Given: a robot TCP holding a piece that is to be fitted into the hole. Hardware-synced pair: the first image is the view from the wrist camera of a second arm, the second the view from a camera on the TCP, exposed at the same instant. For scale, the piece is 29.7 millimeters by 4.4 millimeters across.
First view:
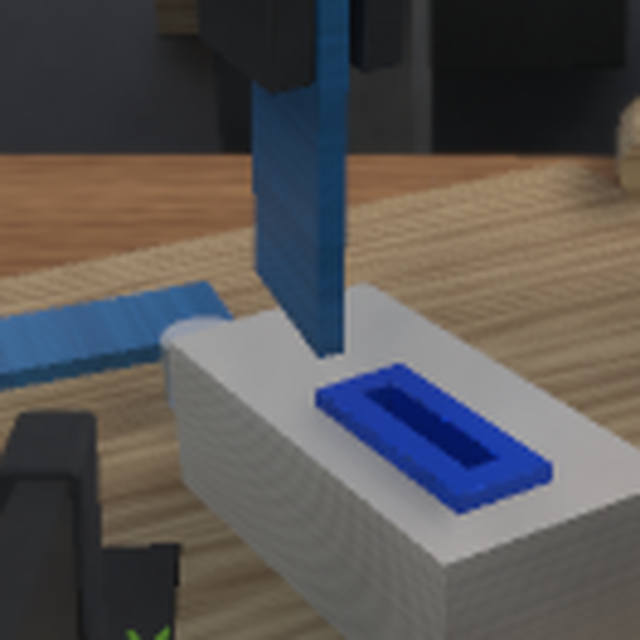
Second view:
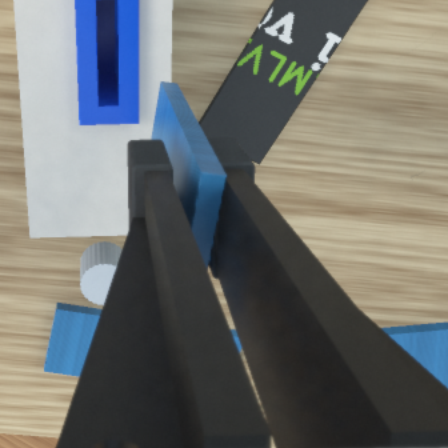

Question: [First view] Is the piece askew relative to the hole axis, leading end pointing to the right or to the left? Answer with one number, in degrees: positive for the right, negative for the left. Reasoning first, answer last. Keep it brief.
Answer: Leading end at [297, 311]
30 mm back along its center line: [297, 143]
If it were straight, that would be at [286, 136]
The difference has a component of 10.6 px to the right
At about 6.49 px/mm, that's 10.6 / 6.49 = 1.6 mm
Its rear end leans asin(1.6 / 30) = 3° that way, so its leading end points to the left
Final answer: -3
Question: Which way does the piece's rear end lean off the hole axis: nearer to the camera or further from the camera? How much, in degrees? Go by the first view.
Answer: nearer, 6 deg
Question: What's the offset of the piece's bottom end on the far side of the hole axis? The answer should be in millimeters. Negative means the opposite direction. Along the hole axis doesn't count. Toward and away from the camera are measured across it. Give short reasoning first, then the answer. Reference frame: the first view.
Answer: The first view: leading end at [297, 311], hole at [428, 423]
The second view: leading end at [159, 135], hole at [107, 54]
Let g be the gap along the axis, d the offset away from the first view's camera, and s the offset to the right in the first view
s ≈ -20.4 mm
In the first view it looks 18.6 mm out along the axis: 0.88 g + 0.48 d + 0.02 s = 18.6
In the second view it looks 22.9 mm out along the axis: 0.29 g + 0.79 d - 0.54 s = 22.9
Solving: g = 16.7 mm, d = 8.9 mm
Final answer: 8.9
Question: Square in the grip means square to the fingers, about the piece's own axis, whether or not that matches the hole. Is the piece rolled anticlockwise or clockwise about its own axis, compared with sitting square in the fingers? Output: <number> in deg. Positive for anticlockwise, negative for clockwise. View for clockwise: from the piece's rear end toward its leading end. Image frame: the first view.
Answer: -9
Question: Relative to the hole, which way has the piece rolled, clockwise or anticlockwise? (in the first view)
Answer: clockwise
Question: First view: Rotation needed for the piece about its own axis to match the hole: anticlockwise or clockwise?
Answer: anticlockwise
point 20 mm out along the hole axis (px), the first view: [425, 311]
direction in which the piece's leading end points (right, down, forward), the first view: [0.03, 0.83, 0.55]
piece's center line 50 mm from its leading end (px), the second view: [182, 205]
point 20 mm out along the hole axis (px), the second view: [110, 77]
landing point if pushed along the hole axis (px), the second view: [154, 112]
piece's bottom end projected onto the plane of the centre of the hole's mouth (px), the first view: [303, 403]
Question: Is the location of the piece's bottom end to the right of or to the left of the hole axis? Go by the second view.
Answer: right
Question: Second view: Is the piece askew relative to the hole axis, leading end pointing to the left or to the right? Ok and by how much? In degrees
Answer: left, 1 deg
